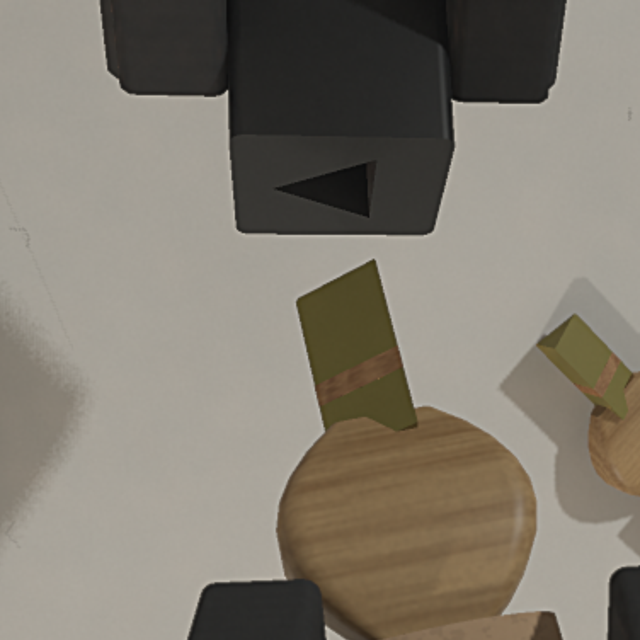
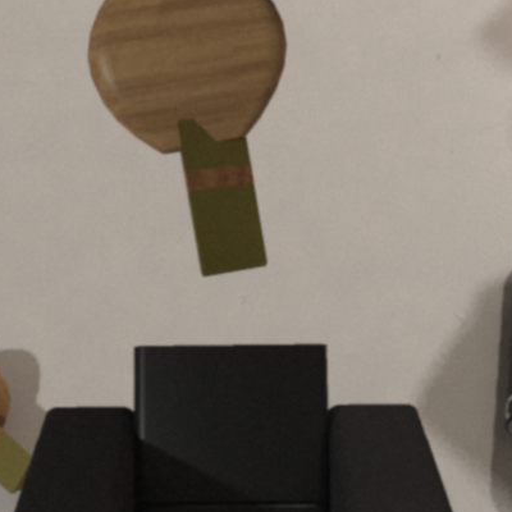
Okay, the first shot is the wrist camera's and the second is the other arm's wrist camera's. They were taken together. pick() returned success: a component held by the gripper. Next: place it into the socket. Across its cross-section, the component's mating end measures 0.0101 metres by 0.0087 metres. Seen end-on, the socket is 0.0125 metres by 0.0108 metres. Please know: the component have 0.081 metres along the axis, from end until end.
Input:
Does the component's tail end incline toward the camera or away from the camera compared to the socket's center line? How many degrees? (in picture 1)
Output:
toward, 10°

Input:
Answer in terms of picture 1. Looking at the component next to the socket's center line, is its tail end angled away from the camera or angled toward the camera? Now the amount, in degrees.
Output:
toward, 10°

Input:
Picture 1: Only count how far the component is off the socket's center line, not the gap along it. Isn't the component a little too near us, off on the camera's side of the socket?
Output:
No

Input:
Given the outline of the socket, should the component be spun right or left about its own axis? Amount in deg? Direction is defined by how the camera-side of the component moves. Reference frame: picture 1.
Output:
right, 3°

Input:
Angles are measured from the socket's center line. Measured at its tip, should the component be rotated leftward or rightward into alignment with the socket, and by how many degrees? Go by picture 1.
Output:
Rightward, 10°

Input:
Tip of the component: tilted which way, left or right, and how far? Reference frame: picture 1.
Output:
10° to the left

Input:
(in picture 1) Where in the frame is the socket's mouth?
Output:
[339, 189]

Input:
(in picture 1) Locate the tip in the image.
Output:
[348, 289]

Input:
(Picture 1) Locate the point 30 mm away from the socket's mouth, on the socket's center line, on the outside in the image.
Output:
[350, 456]

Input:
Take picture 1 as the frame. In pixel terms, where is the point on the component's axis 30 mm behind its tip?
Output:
[410, 541]

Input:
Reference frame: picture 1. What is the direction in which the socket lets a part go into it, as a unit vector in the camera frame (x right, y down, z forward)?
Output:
[-0.06, -0.97, 0.24]

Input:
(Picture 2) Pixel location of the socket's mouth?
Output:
[230, 352]

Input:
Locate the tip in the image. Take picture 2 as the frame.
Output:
[224, 273]

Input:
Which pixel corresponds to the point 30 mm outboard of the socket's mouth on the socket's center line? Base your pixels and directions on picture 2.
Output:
[227, 125]

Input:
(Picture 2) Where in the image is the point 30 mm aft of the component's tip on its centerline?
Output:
[185, 44]

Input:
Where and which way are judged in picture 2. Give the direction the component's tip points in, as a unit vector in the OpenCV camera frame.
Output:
[0.17, 0.98, 0.06]

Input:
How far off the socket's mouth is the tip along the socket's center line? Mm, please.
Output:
10.7 mm

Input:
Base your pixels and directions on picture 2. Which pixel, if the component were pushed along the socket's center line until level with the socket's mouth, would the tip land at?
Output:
[225, 354]

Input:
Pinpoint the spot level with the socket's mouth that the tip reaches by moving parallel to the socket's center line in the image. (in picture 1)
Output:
[344, 199]

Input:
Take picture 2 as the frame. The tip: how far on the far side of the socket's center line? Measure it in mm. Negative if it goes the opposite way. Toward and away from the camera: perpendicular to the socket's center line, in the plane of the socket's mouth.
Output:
2.2

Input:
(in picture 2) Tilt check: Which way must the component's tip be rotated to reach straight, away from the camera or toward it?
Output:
The tip must be rotated 11° toward the camera.

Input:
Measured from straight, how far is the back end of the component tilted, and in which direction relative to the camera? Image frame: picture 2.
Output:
11°, toward the camera
